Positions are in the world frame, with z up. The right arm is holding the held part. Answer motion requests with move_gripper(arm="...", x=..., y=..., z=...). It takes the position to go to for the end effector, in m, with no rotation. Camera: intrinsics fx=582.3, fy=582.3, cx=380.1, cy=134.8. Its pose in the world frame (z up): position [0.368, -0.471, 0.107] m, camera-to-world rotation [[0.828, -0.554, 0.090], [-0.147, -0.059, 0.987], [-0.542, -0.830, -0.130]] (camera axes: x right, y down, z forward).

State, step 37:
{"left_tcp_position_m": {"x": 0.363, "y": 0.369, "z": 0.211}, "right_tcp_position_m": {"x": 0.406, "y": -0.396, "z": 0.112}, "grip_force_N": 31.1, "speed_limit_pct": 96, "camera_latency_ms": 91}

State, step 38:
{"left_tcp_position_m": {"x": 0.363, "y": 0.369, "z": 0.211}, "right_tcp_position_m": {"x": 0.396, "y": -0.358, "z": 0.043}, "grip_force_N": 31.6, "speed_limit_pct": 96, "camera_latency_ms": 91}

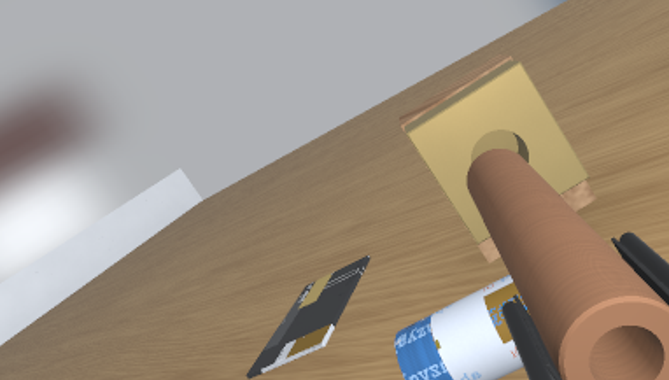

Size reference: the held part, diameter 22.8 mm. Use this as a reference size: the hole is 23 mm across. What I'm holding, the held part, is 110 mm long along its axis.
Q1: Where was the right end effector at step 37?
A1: {"x": 0.406, "y": -0.396, "z": 0.112}
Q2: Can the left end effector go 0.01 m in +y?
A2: move_gripper(arm="left", x=0.363, y=0.379, z=0.211)
